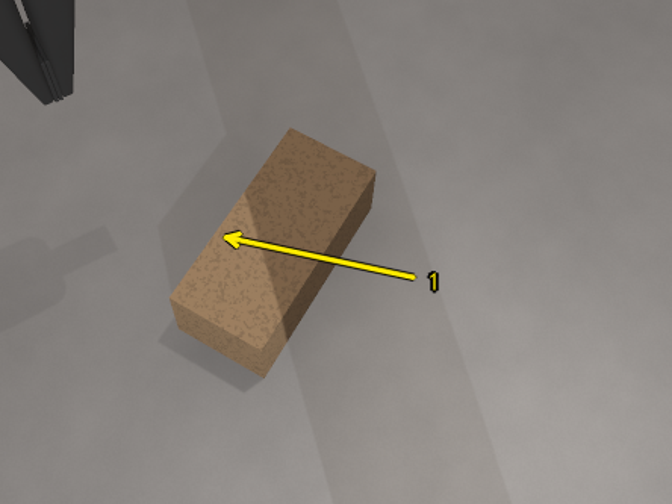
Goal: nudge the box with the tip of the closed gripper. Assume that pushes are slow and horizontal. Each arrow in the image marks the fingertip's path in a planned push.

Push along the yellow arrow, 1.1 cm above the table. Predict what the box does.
It slides, and turns counterclockwise by about 35° (seen from above).
